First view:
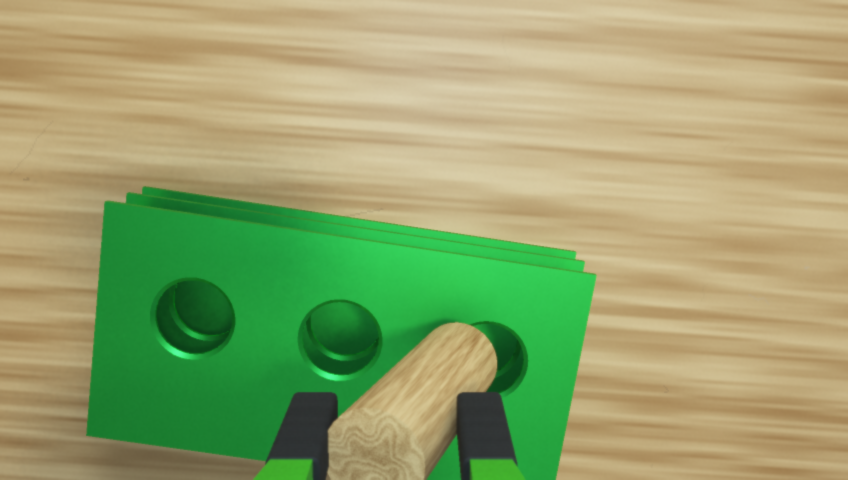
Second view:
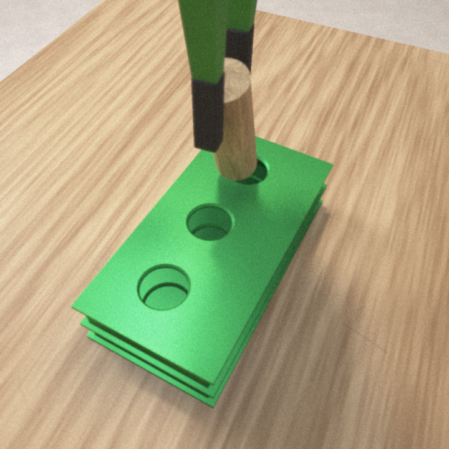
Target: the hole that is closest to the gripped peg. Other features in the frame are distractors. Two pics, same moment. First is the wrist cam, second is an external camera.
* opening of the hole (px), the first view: [485, 361]
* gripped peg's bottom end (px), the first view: [458, 360]
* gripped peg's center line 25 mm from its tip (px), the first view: [429, 394]
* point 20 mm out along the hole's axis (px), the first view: [492, 389]
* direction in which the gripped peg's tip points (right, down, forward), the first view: [0.30, -0.16, 0.94]
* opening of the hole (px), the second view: [247, 168]
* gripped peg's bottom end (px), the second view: [236, 162]
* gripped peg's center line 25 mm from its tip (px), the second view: [231, 134]
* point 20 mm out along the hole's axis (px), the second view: [250, 139]
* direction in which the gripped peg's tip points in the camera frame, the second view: [0.11, 0.37, 0.92]
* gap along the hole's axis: 10.4 mm
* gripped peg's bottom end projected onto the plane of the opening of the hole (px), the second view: [235, 177]
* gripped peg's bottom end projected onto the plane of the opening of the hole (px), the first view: [456, 347]
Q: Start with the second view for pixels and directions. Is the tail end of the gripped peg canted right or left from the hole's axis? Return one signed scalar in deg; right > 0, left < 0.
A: -6.0
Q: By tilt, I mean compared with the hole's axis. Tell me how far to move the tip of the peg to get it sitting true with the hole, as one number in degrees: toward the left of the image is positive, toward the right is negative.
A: 6.0°
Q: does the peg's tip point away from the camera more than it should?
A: yes
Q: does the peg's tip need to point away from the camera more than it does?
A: no
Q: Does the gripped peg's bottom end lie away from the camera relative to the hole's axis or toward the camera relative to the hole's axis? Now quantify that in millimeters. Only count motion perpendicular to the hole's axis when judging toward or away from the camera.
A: toward, 6.6 mm
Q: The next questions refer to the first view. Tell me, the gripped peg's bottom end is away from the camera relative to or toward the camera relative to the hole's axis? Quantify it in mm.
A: toward, 5.3 mm
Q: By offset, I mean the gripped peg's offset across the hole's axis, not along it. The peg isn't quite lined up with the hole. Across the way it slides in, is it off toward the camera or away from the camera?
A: toward
